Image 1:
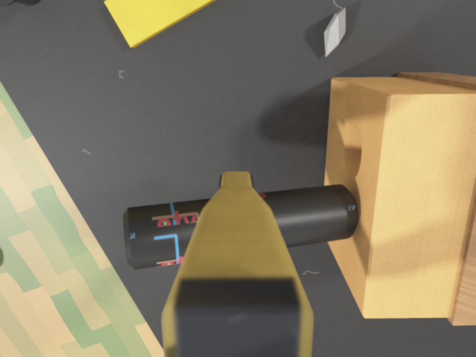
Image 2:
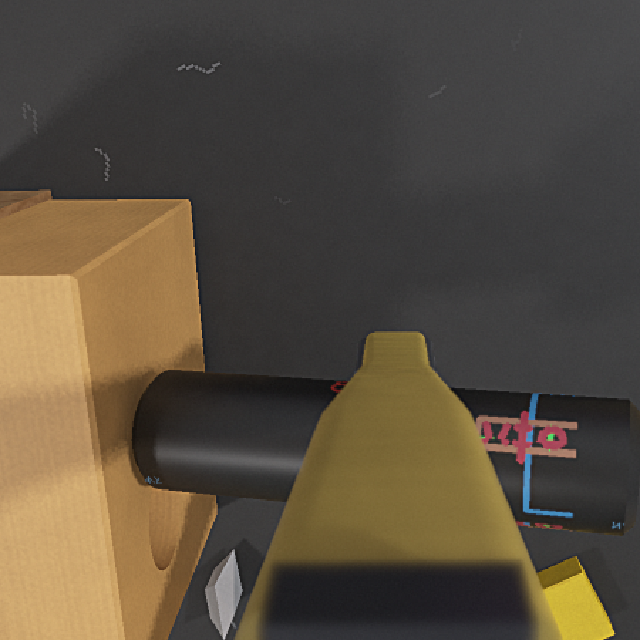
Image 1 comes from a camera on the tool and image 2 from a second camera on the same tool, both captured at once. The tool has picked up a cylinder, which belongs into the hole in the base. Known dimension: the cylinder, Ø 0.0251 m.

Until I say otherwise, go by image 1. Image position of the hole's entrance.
(352,150)

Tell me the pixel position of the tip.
(346,210)

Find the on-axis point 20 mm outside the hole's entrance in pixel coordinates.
(309,150)

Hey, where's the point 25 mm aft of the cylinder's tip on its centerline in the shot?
(294,217)

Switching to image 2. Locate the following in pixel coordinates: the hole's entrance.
(165,512)

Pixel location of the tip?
(158,428)

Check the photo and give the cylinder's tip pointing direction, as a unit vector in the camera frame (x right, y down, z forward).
[-0.97, -0.05, 0.23]

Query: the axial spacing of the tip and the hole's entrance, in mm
3.6

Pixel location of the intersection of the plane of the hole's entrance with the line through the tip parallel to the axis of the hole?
(141,428)

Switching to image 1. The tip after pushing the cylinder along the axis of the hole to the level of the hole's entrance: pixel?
(353,210)

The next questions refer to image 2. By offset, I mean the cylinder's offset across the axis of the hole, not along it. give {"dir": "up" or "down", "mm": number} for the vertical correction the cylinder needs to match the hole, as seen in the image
{"dir": "down", "mm": 18.5}

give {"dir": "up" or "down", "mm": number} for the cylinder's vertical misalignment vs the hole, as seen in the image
{"dir": "up", "mm": 18.5}

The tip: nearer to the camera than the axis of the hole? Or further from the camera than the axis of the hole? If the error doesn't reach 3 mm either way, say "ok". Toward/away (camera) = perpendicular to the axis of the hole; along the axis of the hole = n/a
Nearer

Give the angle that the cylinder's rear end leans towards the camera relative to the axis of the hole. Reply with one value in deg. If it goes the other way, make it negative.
13

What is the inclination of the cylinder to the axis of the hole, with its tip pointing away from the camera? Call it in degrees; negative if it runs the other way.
13

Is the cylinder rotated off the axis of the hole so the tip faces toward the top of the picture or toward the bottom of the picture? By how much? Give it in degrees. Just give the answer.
5° up

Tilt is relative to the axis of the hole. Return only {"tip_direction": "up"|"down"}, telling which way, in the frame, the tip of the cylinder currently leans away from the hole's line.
{"tip_direction": "up"}
